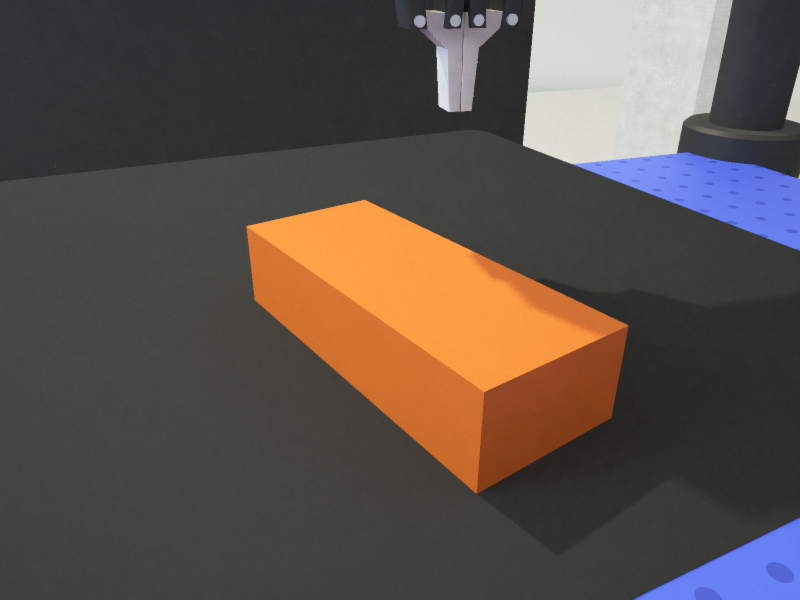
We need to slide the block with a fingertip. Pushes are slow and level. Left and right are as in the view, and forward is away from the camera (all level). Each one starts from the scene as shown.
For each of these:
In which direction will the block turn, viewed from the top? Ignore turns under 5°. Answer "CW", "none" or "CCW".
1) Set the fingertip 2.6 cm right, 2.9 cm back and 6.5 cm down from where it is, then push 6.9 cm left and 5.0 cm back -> CCW
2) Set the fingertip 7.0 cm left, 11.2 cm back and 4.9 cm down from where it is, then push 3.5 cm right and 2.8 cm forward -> CW
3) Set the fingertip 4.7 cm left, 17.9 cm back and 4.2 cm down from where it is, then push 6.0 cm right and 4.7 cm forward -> CCW
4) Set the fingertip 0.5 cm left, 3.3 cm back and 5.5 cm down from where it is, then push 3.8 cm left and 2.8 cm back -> CCW
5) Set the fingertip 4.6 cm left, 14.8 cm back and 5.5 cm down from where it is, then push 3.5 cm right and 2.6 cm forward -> CCW
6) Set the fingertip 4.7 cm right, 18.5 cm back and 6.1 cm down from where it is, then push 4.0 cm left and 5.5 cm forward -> none
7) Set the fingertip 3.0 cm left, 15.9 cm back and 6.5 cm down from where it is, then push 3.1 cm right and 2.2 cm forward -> CCW
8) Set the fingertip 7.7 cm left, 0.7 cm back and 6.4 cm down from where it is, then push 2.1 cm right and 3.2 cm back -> none
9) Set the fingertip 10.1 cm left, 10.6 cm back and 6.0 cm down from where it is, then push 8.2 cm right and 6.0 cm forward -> CW
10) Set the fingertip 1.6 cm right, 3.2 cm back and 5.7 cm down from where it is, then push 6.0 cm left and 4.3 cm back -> CCW
